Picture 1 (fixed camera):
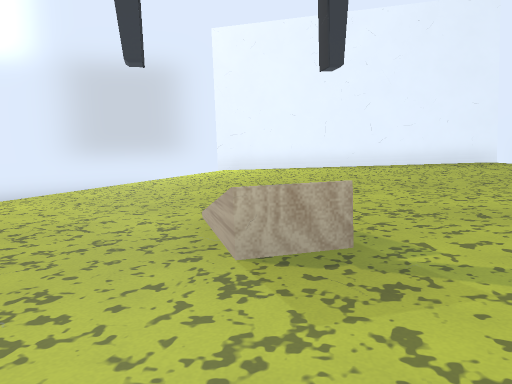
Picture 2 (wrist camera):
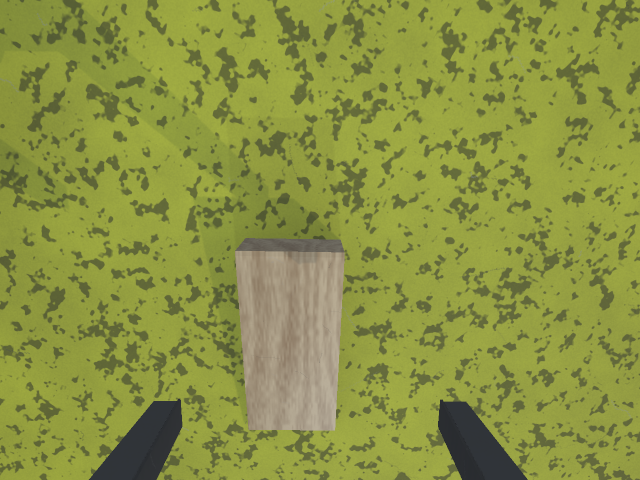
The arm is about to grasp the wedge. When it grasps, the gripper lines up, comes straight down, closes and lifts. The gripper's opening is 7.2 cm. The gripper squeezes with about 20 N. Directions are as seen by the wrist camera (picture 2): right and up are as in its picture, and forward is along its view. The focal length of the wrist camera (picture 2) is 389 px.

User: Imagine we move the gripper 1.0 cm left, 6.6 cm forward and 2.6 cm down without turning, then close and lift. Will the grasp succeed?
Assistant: No

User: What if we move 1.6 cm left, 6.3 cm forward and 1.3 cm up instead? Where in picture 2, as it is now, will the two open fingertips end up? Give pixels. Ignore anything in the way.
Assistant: [197, 320] and [360, 321]

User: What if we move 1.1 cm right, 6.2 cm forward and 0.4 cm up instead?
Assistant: [256, 339] and [420, 340]
